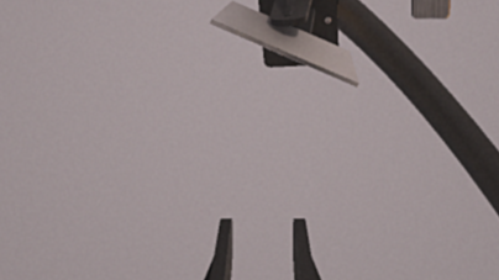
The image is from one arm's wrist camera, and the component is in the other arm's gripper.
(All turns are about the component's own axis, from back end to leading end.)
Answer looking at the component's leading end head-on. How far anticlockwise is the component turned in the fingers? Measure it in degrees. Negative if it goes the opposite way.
-28

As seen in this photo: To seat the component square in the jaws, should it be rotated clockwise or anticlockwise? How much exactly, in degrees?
28° anticlockwise

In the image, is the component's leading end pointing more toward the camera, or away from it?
Toward
